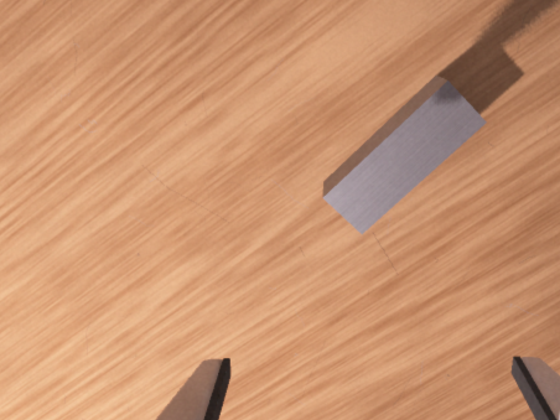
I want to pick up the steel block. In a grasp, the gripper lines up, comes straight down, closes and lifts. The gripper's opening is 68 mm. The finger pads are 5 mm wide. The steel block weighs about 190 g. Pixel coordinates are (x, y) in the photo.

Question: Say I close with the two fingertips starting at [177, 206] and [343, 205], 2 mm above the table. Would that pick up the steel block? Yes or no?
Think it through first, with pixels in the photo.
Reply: Way in: a finger hits the steel block at [345, 215].
Answer: No
